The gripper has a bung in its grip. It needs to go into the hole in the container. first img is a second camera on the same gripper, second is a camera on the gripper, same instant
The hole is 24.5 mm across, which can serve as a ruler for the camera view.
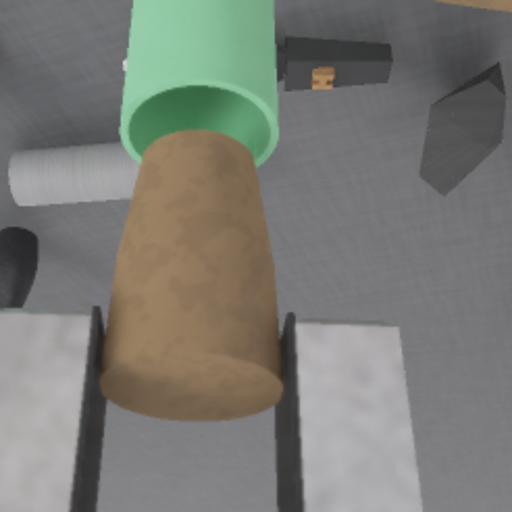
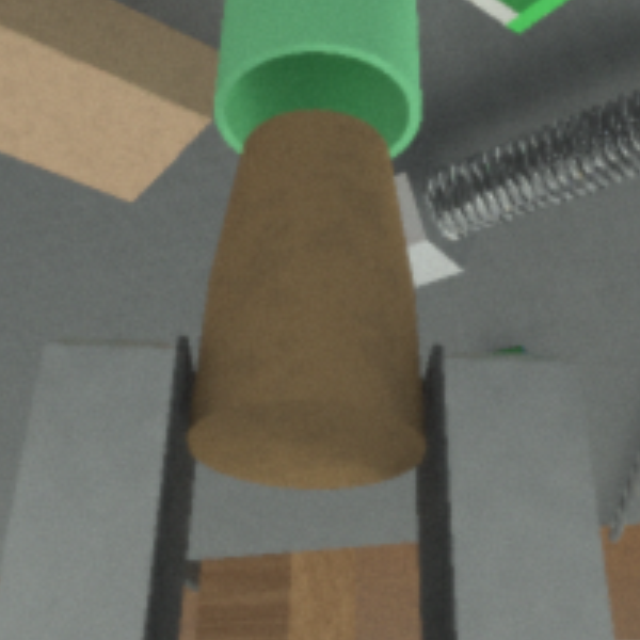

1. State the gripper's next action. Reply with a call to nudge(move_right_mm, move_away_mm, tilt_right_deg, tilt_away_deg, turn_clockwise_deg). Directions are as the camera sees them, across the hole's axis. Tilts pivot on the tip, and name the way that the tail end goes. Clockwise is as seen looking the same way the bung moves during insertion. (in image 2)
nudge(0.0, 0.0, 0, 0, 0)
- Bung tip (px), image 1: [198, 166]
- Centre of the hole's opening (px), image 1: [199, 135]
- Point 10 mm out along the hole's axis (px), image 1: [197, 181]
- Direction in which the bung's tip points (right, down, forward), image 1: [0.04, -0.83, 0.56]
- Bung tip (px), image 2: [315, 157]
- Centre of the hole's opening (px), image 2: [316, 116]
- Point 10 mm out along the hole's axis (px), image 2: [314, 177]
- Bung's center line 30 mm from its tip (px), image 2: [308, 370]
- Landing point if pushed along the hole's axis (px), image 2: [316, 116]
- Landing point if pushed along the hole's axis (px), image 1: [199, 135]
